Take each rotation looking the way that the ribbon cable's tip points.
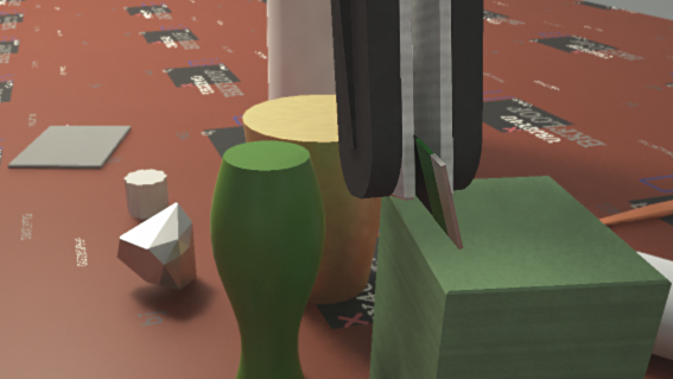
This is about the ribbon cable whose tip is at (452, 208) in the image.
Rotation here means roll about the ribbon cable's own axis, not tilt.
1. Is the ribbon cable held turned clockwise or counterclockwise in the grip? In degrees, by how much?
18° clockwise
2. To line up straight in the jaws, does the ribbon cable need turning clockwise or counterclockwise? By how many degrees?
18° counterclockwise
